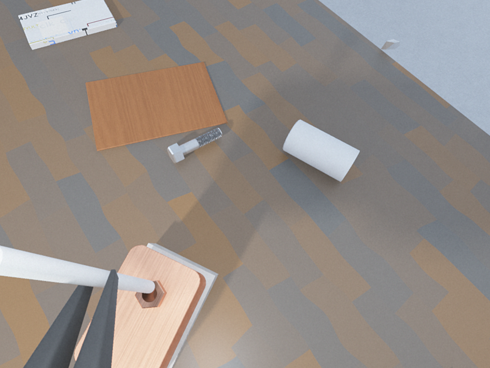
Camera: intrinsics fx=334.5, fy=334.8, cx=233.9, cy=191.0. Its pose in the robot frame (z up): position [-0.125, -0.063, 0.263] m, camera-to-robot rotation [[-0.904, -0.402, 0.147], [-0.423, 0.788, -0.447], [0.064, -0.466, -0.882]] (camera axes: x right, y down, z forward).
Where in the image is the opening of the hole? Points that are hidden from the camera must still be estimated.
x=149, y=294

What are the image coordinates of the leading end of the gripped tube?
x=148, y=286

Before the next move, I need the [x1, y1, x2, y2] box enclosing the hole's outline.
[141, 286, 157, 302]

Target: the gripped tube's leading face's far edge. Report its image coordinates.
x=142, y=286

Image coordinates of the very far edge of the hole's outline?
x=141, y=293

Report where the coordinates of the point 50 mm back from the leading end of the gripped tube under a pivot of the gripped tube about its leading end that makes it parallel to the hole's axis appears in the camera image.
x=118, y=284

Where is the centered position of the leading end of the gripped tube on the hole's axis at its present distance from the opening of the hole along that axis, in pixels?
x=147, y=294

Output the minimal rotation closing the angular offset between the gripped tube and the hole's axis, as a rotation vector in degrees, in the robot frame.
[0, -5, 1]

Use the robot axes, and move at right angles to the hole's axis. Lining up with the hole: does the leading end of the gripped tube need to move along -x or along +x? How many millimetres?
-x, 1.6 mm

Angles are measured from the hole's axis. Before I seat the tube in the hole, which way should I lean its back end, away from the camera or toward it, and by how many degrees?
Toward the camera, by 4.5 degrees.

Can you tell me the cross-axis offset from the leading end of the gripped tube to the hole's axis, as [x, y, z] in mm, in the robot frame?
[-1.6, 3.8, -0.8]

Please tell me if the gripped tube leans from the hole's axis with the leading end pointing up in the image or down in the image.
Down
